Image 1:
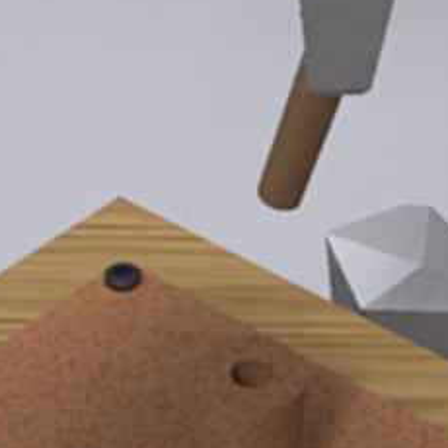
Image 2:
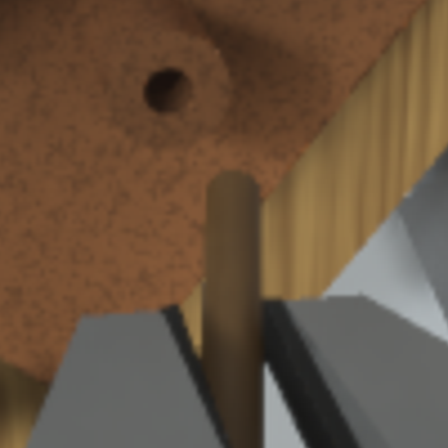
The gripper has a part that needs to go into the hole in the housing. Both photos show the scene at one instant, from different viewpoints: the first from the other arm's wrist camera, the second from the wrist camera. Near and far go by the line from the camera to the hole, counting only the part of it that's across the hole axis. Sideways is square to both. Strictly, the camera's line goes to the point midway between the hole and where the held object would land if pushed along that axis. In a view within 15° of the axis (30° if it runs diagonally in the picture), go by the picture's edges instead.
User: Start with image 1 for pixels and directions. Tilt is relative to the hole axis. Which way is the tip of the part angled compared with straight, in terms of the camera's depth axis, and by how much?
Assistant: Away from the camera, 10°

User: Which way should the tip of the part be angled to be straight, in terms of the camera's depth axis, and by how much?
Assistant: Toward the camera, 10°

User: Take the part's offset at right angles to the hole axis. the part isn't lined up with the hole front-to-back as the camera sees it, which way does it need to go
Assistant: forward, toward the camera

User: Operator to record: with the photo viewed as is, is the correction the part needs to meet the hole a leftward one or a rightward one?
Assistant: Leftward

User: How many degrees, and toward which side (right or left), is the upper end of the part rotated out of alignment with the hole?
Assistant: 13° to the right
